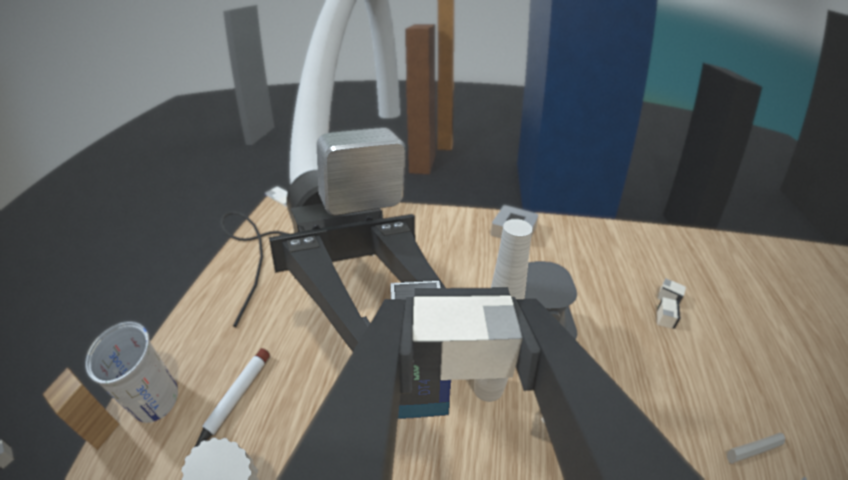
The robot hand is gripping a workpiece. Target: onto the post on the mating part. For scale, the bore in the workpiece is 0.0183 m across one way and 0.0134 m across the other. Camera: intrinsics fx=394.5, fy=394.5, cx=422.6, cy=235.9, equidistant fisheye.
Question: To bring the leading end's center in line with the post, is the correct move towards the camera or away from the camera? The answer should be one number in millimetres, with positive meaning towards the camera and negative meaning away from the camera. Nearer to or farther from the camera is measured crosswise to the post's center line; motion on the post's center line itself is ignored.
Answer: -41
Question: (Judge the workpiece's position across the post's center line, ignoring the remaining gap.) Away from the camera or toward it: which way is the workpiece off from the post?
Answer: toward
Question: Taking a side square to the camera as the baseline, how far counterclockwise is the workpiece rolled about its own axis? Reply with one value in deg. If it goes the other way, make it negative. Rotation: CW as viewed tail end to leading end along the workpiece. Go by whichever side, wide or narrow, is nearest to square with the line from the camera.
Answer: +8
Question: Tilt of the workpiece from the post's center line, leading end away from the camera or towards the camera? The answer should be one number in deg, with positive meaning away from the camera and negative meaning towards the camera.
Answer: 0
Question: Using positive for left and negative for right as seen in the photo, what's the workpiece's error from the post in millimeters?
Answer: -13 mm
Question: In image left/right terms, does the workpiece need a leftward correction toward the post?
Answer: Yes
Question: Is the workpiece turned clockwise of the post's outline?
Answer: Yes.
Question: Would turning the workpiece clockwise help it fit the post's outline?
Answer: No.
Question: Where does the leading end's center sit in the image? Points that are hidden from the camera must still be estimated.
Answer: (461, 352)
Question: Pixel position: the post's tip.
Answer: (416, 292)
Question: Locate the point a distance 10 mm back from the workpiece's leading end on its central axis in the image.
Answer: (464, 322)
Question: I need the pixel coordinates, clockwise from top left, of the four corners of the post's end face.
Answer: (390, 283), (438, 280), (443, 302), (391, 305)
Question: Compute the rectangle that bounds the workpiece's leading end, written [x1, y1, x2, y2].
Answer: [414, 326, 512, 380]
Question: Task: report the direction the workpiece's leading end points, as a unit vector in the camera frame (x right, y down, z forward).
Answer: [0.00, 0.86, 0.51]
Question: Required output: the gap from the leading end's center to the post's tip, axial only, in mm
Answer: 15
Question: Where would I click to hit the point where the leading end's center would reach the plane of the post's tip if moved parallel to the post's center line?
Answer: (457, 390)
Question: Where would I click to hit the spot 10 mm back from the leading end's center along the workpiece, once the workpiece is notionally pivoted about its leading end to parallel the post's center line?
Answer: (464, 322)
